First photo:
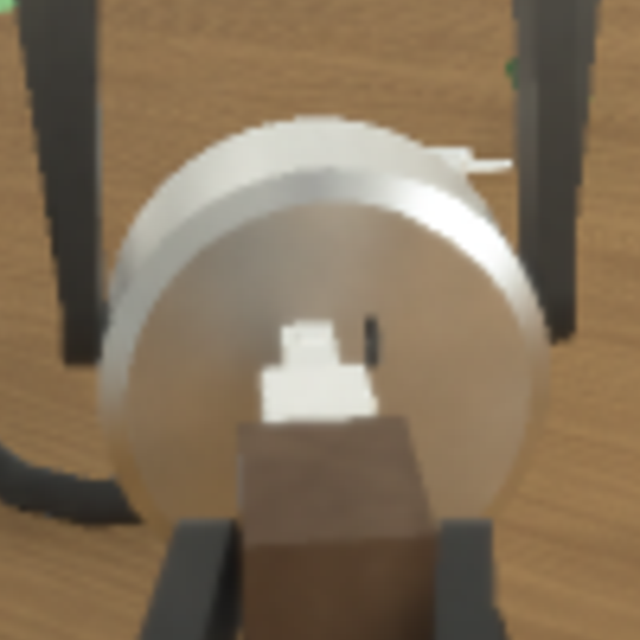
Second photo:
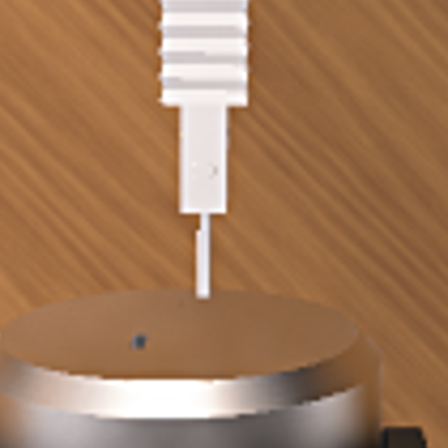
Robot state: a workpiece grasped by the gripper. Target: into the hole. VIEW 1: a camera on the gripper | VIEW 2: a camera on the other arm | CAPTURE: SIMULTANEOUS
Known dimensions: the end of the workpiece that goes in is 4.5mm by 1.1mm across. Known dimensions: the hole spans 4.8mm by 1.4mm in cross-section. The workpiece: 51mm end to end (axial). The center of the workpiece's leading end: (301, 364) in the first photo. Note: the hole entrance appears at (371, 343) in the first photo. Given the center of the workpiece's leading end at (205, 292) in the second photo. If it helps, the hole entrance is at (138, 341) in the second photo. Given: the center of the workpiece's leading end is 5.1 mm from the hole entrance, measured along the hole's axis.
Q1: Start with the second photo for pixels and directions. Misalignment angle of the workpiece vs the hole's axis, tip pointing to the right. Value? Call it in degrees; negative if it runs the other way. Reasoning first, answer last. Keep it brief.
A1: Tip at (205, 292)
20 mm back along its center line: (206, 92)
If it were straight, that would be at (204, 92)
The difference has a component of 1.8 px to the right
At about 10.14 px/mm, that's 1.8 / 10.14 = 0.2 mm
Its back end leans asin(0.2 / 20) = 1° that way, so its tip points to the left
Final answer: -1

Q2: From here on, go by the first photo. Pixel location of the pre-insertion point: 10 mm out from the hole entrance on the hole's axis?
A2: (382, 381)

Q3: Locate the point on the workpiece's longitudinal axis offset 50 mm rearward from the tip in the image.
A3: (340, 630)

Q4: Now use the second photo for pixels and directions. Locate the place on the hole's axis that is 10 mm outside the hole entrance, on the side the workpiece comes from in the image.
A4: (138, 243)

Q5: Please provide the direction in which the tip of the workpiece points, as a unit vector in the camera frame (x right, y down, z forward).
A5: [-0.01, 1.00, 0.07]

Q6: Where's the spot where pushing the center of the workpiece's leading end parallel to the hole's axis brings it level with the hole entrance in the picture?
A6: (205, 342)

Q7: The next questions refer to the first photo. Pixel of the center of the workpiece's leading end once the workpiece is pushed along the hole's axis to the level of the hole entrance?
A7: (298, 345)

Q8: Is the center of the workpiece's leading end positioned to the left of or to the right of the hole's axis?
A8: Left

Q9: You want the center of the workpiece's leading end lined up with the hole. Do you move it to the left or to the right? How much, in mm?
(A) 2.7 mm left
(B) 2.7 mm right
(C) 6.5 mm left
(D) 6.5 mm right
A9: D
